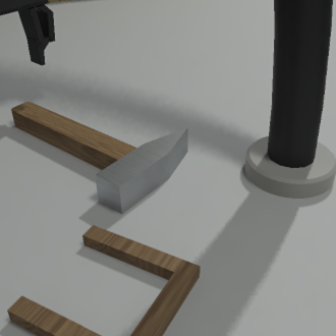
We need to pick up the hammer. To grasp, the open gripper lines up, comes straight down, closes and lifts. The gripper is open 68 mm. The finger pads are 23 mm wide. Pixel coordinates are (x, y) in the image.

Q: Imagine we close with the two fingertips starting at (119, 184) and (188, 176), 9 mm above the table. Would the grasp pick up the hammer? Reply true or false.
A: false
